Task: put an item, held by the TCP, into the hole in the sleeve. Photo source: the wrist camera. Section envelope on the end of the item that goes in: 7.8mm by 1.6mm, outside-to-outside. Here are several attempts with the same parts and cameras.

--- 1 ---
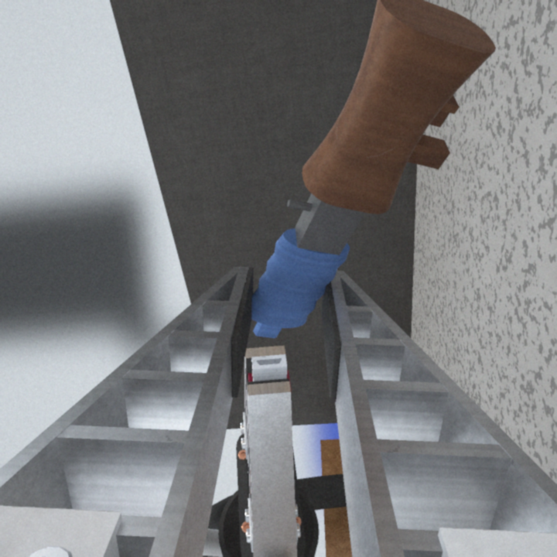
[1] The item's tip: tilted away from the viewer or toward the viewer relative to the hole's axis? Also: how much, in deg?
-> Away, 5°

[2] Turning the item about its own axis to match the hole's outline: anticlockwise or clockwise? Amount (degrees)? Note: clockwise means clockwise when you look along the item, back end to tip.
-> Anticlockwise, 2°

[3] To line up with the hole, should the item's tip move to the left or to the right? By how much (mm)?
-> Right, 1.0 mm

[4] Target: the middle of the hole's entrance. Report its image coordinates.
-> x=269, y=361

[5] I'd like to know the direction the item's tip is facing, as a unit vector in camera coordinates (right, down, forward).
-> [-0.31, 0.60, 0.74]

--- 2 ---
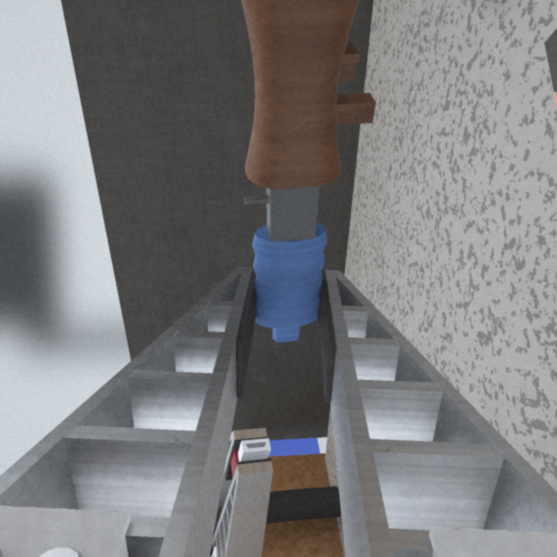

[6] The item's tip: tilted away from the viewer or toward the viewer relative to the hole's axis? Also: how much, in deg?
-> Away, 3°

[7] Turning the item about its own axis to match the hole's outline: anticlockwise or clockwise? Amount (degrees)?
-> Anticlockwise, 3°

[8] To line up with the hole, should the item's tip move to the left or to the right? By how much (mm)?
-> Right, 0.9 mm

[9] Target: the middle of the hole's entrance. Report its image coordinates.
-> x=256, y=445

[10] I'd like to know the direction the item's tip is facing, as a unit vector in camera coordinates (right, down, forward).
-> [-0.01, 0.69, 0.73]

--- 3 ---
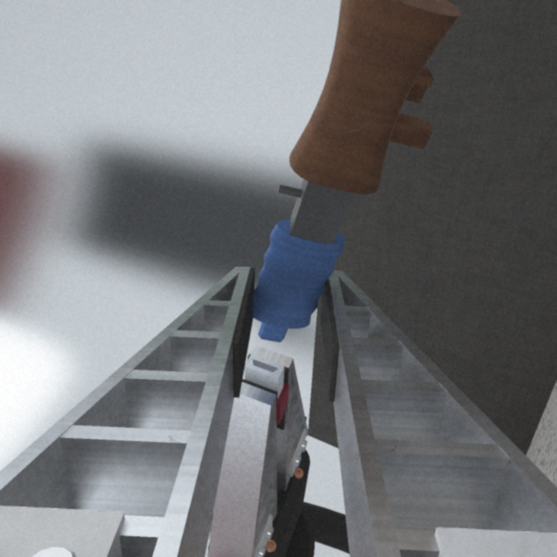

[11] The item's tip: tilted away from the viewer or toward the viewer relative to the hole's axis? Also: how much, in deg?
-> 0°

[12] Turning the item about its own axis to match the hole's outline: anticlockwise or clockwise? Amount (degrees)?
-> Clockwise, 20°

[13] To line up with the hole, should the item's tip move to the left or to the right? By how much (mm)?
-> Left, 1.7 mm

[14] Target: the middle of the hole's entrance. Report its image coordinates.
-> x=264, y=366

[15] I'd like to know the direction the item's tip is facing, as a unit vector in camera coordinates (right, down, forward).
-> [-0.24, 0.68, 0.69]

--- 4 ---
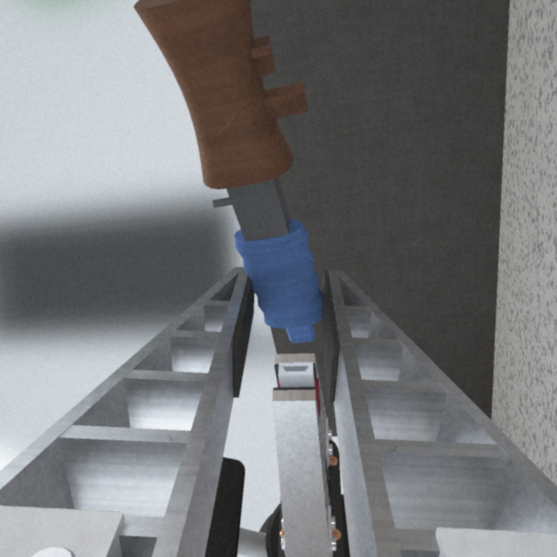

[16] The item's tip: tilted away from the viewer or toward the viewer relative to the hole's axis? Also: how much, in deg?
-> Toward, 2°

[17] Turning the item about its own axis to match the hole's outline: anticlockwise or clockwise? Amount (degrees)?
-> 0°

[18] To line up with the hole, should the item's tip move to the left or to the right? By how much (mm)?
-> Left, 3.1 mm

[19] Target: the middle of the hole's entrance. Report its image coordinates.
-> x=295, y=368

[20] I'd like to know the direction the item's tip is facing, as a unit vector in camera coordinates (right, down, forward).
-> [0.23, 0.70, 0.67]

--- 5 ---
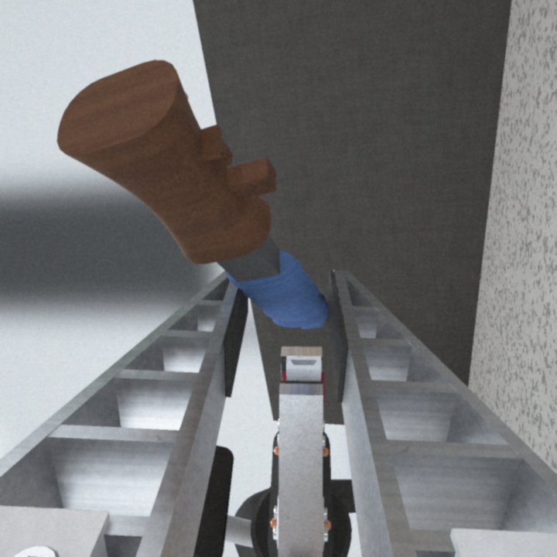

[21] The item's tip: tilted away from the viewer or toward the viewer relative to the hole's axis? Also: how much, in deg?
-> Away, 18°

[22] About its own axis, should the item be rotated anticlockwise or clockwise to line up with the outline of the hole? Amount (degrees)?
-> 0°

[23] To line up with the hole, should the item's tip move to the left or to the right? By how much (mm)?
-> Left, 2.5 mm

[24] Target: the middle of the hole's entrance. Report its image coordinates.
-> x=303, y=362

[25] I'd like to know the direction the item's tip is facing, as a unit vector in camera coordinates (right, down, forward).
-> [0.36, 0.40, 0.84]

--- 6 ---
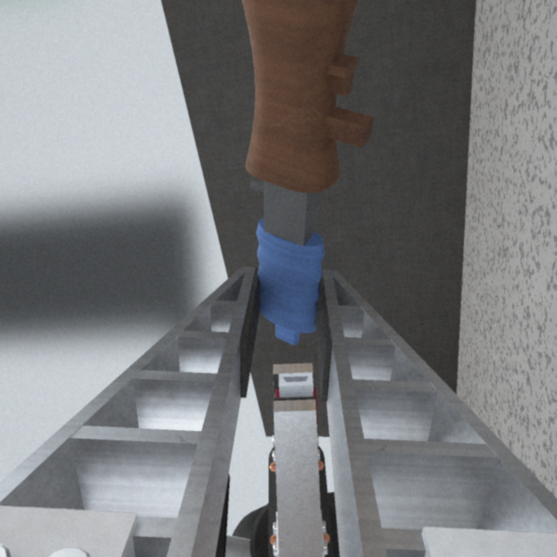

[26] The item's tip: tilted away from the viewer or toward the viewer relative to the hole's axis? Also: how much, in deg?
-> Away, 1°

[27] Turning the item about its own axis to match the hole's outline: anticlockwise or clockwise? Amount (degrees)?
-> Anticlockwise, 31°

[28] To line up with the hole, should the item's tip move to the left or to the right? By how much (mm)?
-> Right, 2.4 mm

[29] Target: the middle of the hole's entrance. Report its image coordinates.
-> x=295, y=379

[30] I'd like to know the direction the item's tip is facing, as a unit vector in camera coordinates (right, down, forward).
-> [-0.01, 0.69, 0.73]

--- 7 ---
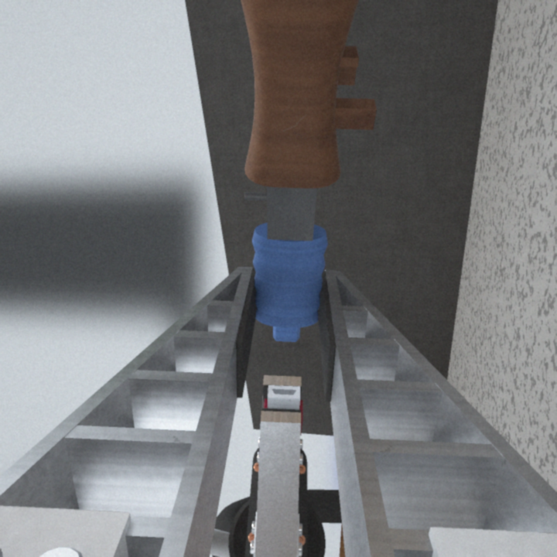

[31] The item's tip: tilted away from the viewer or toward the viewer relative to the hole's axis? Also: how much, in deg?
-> 0°

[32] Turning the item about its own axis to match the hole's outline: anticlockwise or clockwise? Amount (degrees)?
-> 0°

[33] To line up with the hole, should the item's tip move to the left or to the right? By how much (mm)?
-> 0.0 mm

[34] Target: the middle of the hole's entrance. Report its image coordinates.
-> x=284, y=391

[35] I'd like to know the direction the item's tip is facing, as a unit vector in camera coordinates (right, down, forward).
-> [-0.01, 0.69, 0.73]

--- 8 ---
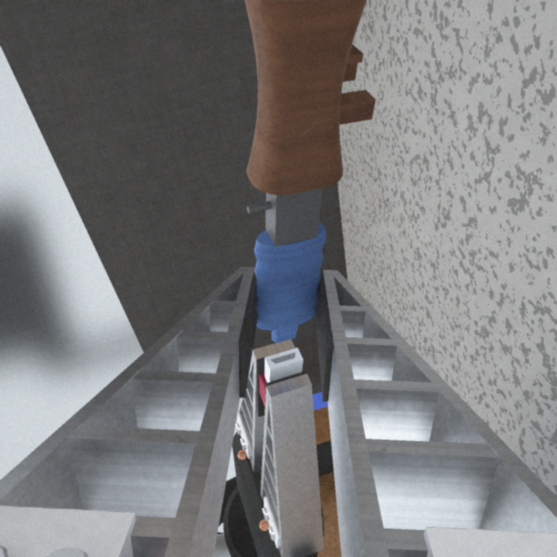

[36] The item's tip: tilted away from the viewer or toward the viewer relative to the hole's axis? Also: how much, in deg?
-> 0°

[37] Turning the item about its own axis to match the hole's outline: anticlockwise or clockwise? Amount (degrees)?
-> 0°

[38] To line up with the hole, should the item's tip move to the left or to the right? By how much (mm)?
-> Right, 0.1 mm

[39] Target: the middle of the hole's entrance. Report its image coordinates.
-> x=284, y=358

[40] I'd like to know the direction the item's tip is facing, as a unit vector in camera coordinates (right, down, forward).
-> [-0.03, 0.67, 0.74]
